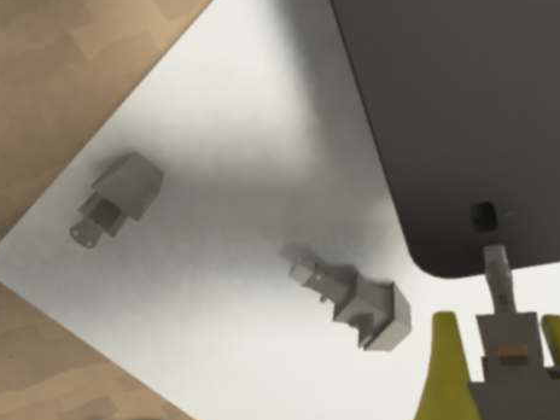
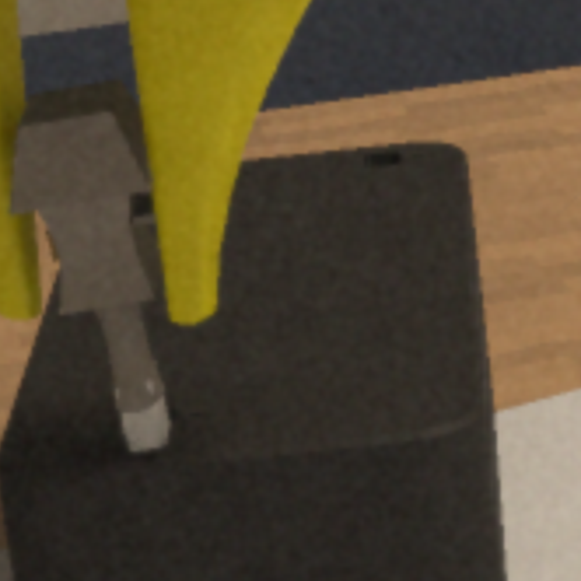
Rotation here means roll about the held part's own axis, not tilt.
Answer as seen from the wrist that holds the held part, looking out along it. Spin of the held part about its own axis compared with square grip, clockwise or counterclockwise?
counterclockwise
